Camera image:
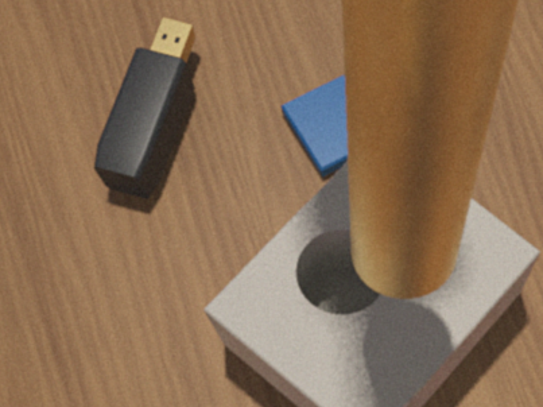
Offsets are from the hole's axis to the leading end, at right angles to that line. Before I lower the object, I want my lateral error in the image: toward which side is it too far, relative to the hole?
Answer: The right.

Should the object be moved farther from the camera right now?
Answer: Yes

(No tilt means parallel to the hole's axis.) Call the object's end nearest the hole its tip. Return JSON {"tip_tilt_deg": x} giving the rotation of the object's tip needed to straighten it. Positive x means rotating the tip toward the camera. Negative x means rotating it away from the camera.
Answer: {"tip_tilt_deg": -3}

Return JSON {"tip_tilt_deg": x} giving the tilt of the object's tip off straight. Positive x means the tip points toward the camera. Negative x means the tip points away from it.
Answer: {"tip_tilt_deg": 3}
